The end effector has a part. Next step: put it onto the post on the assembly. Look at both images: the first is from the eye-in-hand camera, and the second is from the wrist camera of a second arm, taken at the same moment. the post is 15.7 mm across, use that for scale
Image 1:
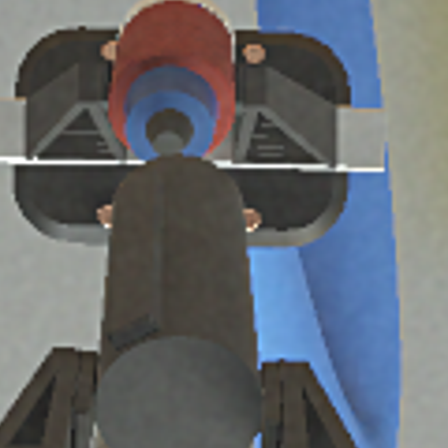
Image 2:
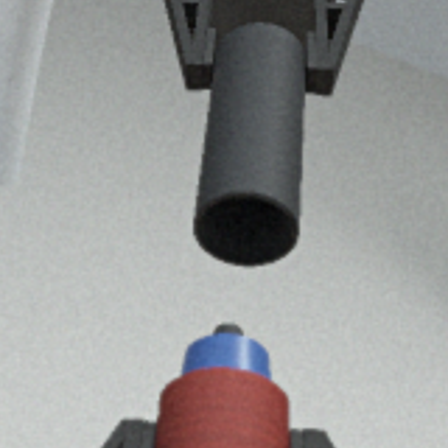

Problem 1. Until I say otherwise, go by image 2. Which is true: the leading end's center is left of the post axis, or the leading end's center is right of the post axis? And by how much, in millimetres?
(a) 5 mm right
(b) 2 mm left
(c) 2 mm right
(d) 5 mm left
c
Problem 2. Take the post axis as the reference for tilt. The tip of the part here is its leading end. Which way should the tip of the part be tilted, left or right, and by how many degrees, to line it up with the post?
Right, 2 degrees
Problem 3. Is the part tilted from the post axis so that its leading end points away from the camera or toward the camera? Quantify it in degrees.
4° toward
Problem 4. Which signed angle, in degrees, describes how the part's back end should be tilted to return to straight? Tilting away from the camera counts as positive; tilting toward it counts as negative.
-4°
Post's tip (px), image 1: (168, 145)
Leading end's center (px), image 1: (177, 214)
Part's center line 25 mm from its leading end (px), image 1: (178, 295)
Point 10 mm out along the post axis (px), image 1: (166, 174)
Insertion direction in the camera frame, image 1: [0.00, -0.61, 0.79]
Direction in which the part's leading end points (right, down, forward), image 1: [-0.03, -0.56, 0.83]
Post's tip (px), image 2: (228, 331)
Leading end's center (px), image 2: (245, 231)
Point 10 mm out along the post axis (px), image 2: (231, 284)
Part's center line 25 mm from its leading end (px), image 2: (253, 141)
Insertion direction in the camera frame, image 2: [-0.03, 0.86, -0.50]
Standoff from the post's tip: 22 mm
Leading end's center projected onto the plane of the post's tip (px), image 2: (241, 331)
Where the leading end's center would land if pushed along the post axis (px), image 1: (181, 147)
